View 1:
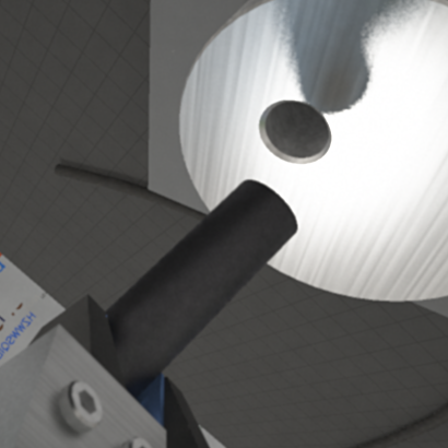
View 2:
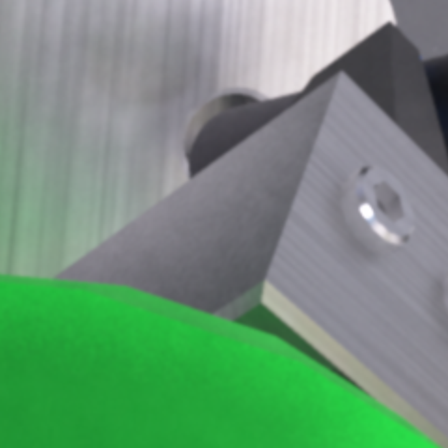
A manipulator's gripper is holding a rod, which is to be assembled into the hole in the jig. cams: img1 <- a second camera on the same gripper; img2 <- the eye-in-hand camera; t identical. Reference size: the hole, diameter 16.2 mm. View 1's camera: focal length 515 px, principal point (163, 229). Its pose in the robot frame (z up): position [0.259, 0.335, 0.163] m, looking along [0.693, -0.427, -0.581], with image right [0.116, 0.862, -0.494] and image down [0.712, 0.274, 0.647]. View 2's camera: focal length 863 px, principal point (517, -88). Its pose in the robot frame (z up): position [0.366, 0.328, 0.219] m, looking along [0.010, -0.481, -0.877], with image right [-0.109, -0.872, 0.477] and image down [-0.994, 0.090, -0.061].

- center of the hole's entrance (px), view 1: (294, 133)
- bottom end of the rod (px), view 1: (268, 208)
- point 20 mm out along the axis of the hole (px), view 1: (263, 182)
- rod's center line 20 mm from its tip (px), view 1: (204, 270)
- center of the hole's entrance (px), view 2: (233, 140)
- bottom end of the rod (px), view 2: (241, 161)
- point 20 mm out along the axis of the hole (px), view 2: (257, 162)
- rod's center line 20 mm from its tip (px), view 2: (313, 150)
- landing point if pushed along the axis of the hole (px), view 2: (212, 133)
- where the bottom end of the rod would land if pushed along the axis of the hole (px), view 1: (307, 143)
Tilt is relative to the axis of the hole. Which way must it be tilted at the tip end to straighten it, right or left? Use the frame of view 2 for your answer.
right
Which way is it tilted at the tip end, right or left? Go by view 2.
left
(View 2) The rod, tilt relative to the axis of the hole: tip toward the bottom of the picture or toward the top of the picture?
down
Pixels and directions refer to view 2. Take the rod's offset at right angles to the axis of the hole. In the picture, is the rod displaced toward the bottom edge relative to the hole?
No
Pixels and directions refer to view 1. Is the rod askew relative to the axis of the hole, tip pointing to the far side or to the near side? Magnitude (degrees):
17 degrees to the near side
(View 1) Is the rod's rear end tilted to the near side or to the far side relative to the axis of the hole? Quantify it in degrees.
17 degrees to the far side
